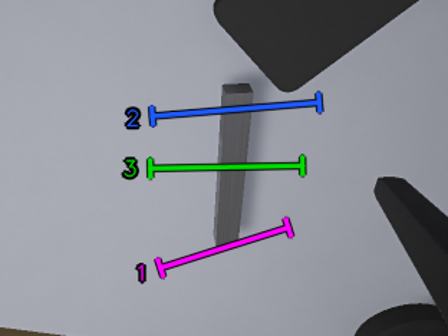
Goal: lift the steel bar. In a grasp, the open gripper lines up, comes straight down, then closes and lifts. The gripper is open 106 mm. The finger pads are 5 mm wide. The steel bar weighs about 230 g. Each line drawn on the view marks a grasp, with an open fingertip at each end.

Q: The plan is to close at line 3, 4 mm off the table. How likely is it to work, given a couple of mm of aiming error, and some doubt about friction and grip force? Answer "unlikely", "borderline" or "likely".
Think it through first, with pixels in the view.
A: Open fingertips: [150, 168] and [302, 165]
Way in: clear.
The fingers overlap it by 9 mm from their tips.
Width at the pads: 16 mm
Once gripped, the pads press on it head-on.
Weight: about 230 g
Center of mass: [230, 172], 3 mm horizontally from the middle of where it's gripped
The pads can hold that.
Answer: likely
